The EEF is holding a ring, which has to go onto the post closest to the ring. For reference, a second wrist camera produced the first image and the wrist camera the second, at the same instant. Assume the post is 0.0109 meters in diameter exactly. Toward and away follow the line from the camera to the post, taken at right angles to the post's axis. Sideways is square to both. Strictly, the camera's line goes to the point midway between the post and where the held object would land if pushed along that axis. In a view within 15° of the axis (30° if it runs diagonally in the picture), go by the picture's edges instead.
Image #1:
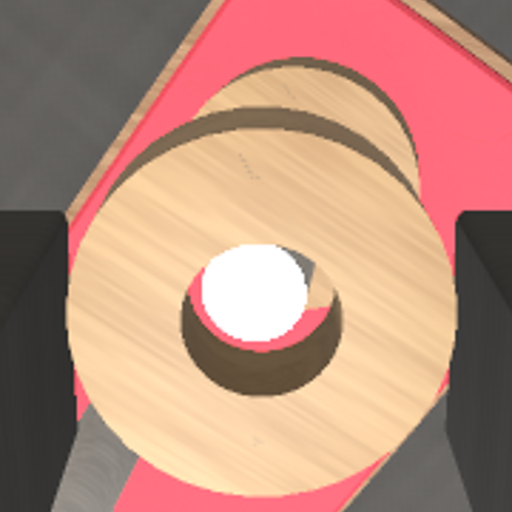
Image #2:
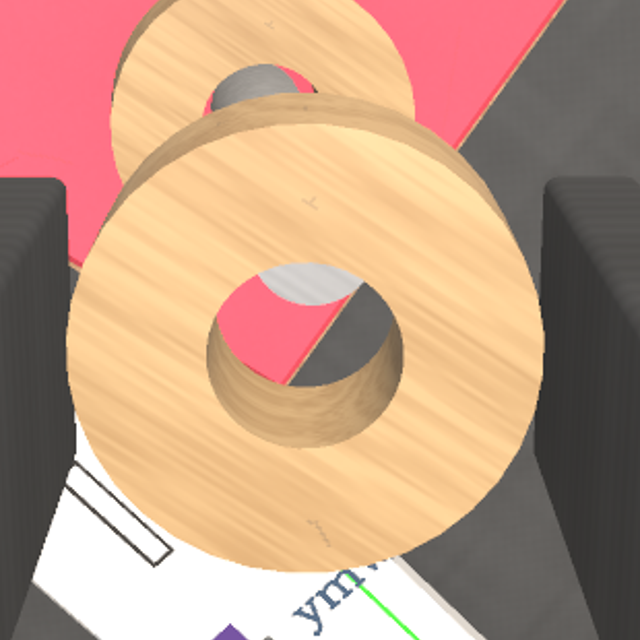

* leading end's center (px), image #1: (261, 281)
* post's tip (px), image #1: (253, 291)
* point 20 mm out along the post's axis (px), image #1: (224, 361)
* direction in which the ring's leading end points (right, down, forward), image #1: [0.00, -0.24, 0.97]
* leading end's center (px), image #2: (305, 303)
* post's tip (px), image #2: (315, 244)
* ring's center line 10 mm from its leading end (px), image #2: (305, 348)
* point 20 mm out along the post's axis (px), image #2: (350, 326)
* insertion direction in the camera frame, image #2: [-0.12, -0.24, 0.96]
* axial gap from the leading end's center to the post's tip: 6 mm
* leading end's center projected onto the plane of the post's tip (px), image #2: (296, 279)
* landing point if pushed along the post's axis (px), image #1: (268, 264)
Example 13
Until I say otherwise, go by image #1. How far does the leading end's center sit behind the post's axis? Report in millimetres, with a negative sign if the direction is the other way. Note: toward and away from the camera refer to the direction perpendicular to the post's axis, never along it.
-3
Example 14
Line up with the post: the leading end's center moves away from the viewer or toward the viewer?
away
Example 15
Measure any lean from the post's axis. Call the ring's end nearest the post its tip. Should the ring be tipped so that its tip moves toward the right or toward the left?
Its tip should move toward the right.
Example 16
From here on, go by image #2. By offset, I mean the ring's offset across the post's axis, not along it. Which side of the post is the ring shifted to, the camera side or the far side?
The far side, 2 mm.
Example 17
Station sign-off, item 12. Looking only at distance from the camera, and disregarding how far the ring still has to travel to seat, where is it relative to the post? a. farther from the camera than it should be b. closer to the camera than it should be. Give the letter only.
a
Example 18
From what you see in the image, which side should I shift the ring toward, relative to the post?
The right
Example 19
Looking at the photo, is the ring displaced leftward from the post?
Yes
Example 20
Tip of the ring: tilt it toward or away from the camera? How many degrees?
Toward, 3°
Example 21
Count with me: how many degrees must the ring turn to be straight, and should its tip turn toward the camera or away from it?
3 degrees, toward the camera.
